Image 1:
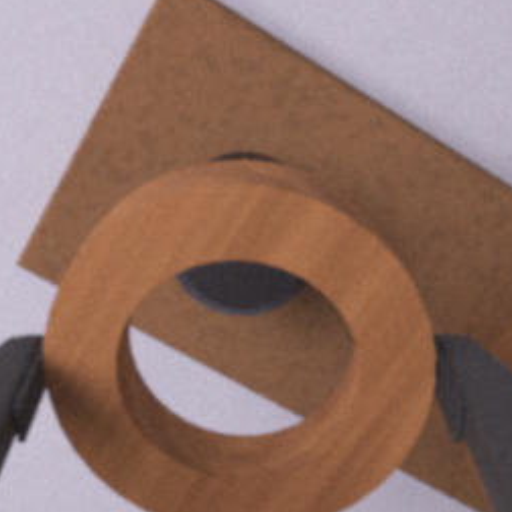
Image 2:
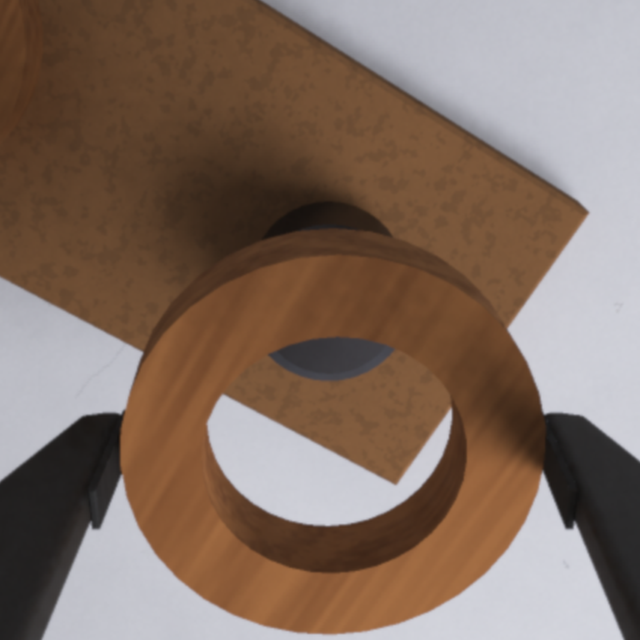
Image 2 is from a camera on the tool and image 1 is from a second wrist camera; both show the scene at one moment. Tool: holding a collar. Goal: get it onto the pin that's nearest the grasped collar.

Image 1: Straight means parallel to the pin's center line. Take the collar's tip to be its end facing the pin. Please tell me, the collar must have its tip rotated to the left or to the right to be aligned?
To the left.
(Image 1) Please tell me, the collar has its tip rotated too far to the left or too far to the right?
Too far to the right.
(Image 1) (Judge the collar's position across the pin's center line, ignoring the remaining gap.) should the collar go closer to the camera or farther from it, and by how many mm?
farther from the camera, 1.3 mm
